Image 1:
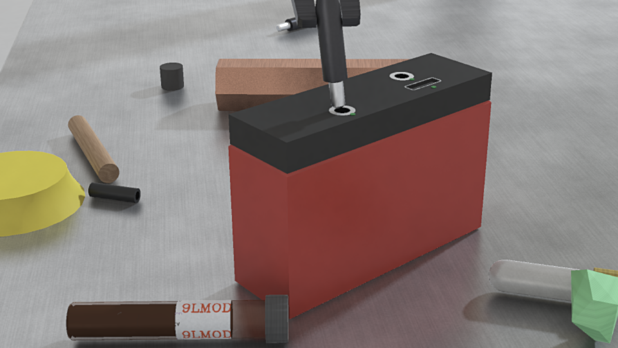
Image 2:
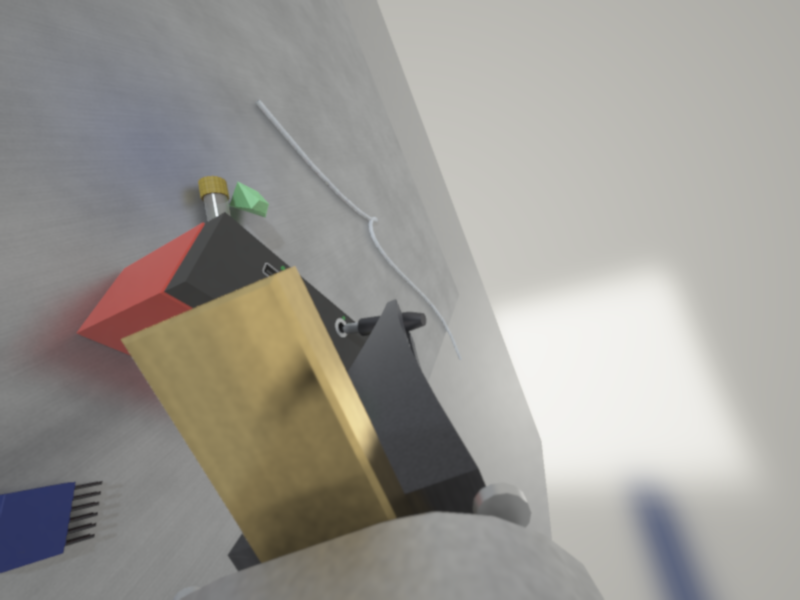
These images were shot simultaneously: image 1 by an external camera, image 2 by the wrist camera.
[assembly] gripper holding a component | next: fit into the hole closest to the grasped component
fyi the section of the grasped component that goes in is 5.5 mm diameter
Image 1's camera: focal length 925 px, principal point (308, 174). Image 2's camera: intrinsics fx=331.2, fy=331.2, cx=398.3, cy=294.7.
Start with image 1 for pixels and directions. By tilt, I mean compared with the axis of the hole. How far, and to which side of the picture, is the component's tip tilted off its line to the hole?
6° to the right
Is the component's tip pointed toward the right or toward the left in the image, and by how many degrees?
Toward the right, 6°
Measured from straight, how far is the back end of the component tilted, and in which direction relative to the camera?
5°, away from the camera
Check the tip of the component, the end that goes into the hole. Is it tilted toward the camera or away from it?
Toward the camera
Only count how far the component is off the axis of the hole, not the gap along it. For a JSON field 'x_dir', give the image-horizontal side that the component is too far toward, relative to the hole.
left
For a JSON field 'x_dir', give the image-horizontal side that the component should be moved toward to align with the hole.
right
